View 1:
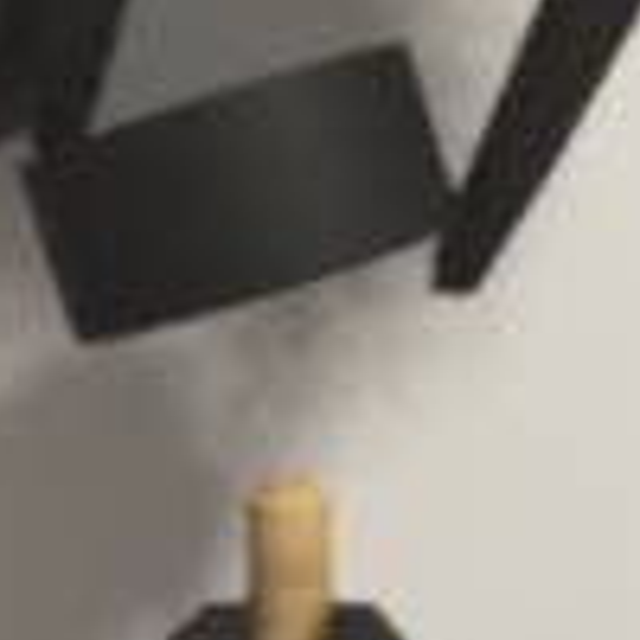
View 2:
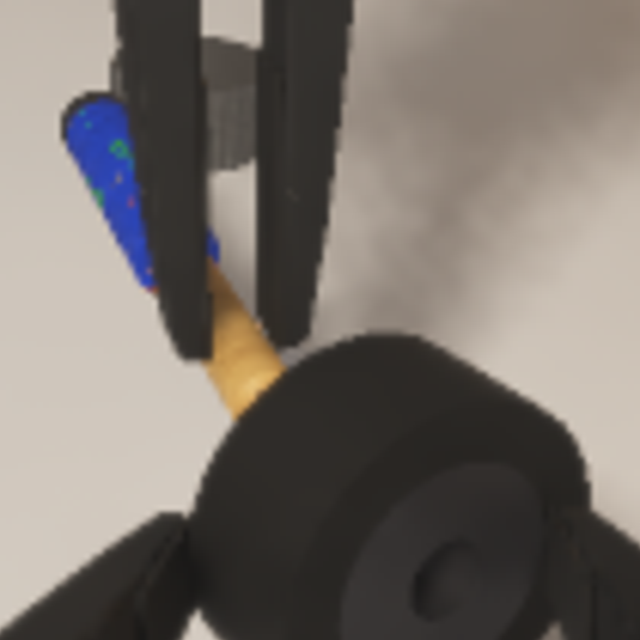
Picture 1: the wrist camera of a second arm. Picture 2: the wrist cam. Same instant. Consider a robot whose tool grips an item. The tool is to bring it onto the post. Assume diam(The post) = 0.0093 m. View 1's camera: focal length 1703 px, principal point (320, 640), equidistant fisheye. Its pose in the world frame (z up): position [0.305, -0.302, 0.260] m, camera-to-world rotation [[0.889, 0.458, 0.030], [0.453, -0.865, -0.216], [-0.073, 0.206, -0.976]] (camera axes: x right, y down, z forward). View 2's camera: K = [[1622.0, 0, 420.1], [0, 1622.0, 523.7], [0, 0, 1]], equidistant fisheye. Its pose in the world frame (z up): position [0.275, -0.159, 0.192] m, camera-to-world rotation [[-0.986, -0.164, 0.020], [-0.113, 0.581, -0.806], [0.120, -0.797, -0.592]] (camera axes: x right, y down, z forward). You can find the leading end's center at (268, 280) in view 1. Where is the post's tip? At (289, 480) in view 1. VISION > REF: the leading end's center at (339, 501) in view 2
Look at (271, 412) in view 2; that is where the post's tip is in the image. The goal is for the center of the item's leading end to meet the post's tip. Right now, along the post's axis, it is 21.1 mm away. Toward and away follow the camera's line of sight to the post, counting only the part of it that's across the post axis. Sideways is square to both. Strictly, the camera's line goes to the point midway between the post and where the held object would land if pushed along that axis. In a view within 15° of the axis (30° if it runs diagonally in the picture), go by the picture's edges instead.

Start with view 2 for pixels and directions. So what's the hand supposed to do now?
Tilt the item's back end 15.0° left and 9.0° to the near side, pivoting on its leading end. Move the item 1.4 mm left and 2.0 mm to the near side. Then guide it straight on.
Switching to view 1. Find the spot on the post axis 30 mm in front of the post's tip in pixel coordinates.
(288, 196)
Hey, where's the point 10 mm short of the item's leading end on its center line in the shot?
(239, 190)
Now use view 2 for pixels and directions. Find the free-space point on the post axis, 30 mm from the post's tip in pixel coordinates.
(346, 534)
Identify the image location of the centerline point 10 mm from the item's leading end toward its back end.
(392, 540)
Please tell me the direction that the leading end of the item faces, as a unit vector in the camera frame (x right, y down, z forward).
[-0.61, -0.45, 0.65]
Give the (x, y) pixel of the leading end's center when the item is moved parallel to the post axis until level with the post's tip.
(288, 418)
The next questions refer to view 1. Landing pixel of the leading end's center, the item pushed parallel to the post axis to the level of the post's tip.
(270, 477)
